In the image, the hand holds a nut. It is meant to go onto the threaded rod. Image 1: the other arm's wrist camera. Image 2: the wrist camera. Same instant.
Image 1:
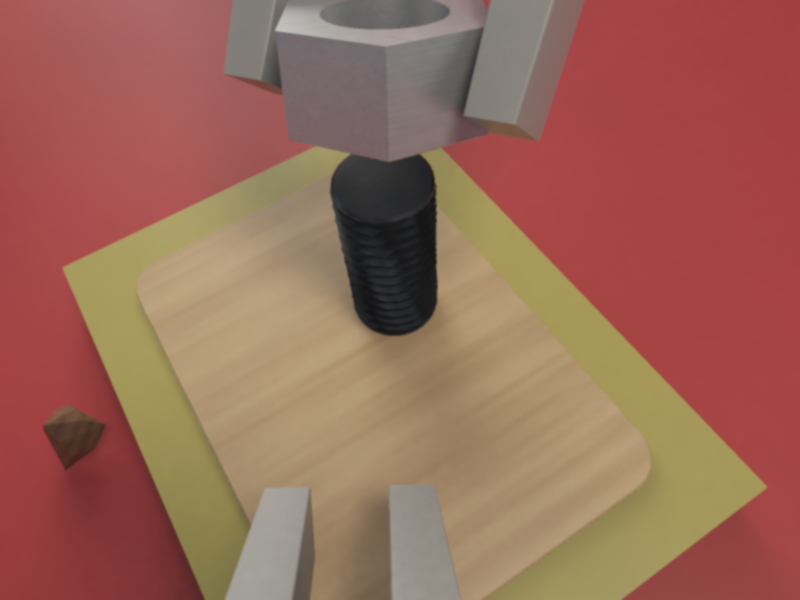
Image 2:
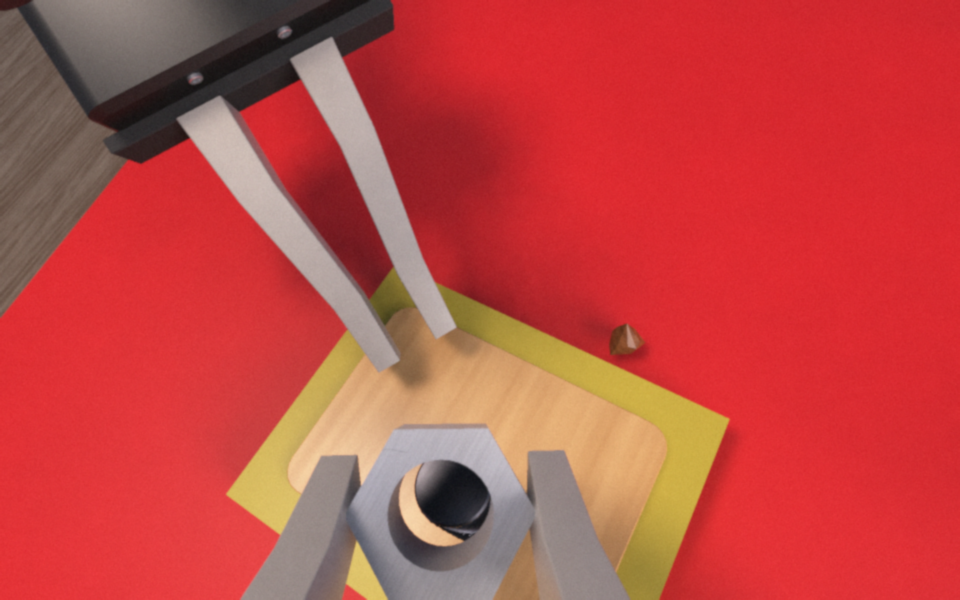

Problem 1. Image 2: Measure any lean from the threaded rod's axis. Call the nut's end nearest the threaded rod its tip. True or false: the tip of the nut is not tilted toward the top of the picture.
False
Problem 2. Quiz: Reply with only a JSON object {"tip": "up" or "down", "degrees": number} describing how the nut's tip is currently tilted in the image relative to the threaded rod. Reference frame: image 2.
{"tip": "up", "degrees": 19}
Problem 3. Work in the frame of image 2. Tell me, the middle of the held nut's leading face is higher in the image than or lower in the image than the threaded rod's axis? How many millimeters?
lower, 5.4 mm
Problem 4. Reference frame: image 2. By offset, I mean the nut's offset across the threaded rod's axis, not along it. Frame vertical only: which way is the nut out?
Toward the bottom
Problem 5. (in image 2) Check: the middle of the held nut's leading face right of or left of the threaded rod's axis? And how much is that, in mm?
right, 0.5 mm
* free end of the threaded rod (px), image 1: [382, 179]
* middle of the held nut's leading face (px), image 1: [387, 116]
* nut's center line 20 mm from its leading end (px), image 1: [384, 14]
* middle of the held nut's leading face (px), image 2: [445, 497]
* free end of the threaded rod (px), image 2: [452, 485]
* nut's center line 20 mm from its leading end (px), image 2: [440, 514]
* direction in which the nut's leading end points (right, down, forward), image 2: [-0.01, 0.16, 0.99]
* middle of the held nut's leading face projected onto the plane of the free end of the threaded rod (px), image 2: [453, 504]
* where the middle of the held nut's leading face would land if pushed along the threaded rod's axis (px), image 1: [391, 162]
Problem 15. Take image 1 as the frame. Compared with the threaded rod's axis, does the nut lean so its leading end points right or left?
left
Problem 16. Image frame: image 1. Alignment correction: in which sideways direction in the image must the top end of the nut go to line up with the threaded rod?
Left
